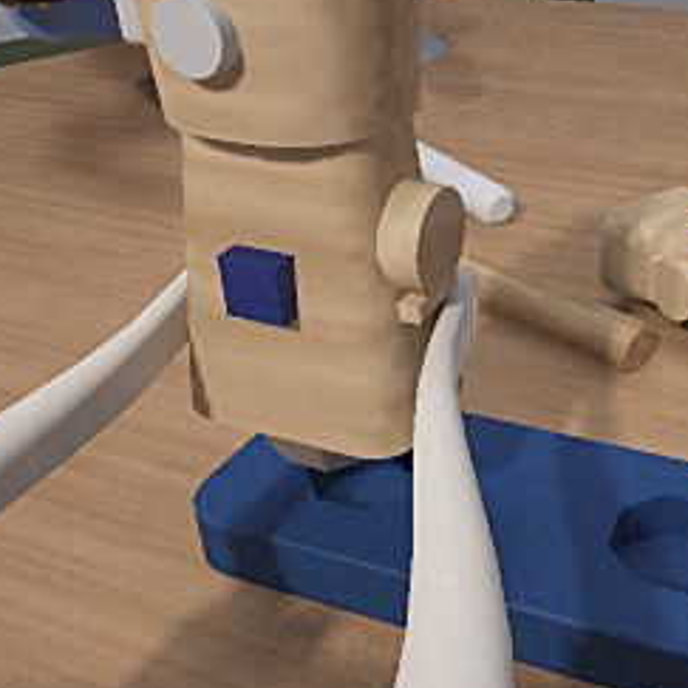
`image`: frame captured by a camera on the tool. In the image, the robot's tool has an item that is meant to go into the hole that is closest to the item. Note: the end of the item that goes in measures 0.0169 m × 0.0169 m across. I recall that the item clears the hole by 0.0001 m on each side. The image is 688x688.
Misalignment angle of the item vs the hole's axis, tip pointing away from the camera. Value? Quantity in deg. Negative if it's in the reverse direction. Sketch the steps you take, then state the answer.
If it were straight, the item would be seen about 55° from end-on
It's seen about 52° from end-on
Its upper end leans 55 - 52 = 3° closer to the camera, so its tip points farther from the camera
=> +3

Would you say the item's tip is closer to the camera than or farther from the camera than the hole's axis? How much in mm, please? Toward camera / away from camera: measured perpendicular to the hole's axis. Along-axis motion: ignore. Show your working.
Tip at (336, 435), hole at (371, 466)
Gap along the axis ≈ 13.8 mm
Pushed straight in, it lands at (347, 519)
Its miss has a component of 47.5 px closer to the camera
Scale that way ≈ 4.6 px/mm
Offset = 47.5 / 4.6 = 10.3 mm
=> closer, 10.3 mm

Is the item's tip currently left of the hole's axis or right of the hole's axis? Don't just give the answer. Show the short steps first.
Tip at (336, 435), hole at (371, 466)
Gap along the axis ≈ 13.8 mm
Pushed straight in, it lands at (347, 519)
Its miss has a component of 29.8 px left
Scale that way ≈ 7.47 px/mm
Offset = 29.8 / 7.47 = 4.0 mm
=> left

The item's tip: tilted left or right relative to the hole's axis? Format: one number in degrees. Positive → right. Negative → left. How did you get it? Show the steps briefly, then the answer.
Tip at (336, 435)
50 mm back along its center line: (289, 36)
If it were straight, that would be at (285, 32)
The difference has a component of 4.2 px right
At about 10.51 px/mm, that's 4.2 / 10.51 = 0.4 mm
Its upper end leans asin(0.4 / 50) = 0° that way
=> 0
